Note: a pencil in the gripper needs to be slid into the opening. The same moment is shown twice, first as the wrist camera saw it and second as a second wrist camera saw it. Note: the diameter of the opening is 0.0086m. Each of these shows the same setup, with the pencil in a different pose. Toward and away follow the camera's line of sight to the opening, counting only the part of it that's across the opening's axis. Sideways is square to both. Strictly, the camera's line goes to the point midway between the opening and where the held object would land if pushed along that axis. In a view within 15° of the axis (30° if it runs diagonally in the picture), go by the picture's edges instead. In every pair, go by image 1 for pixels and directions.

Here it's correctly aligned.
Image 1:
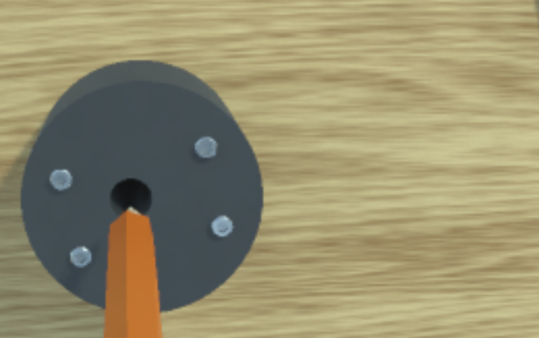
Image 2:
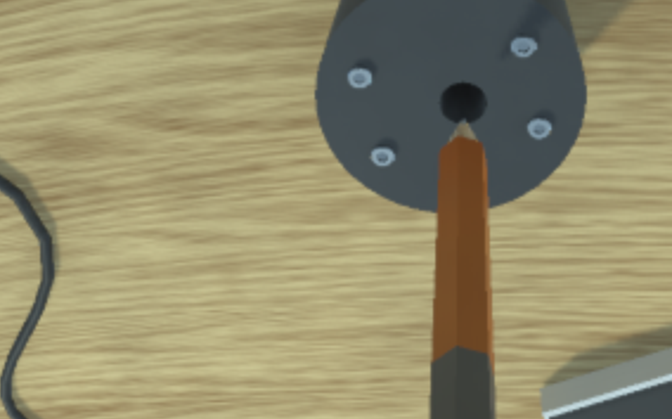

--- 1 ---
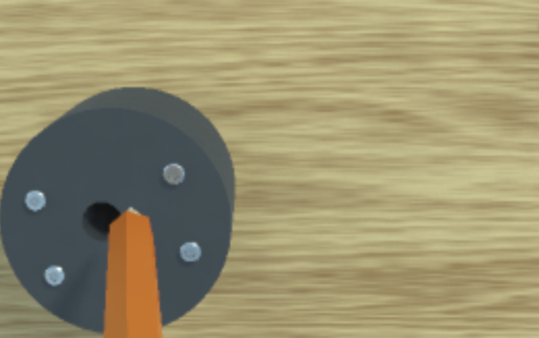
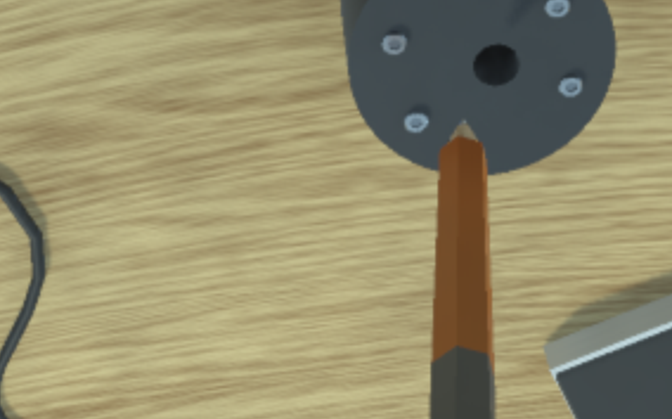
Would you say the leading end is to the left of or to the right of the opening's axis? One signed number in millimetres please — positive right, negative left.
3.8
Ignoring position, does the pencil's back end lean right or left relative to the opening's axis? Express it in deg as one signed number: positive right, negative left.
8
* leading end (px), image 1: x=131, y=210
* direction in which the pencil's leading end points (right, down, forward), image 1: [-0.07, -0.37, 0.93]
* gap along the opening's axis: 11.4 mm
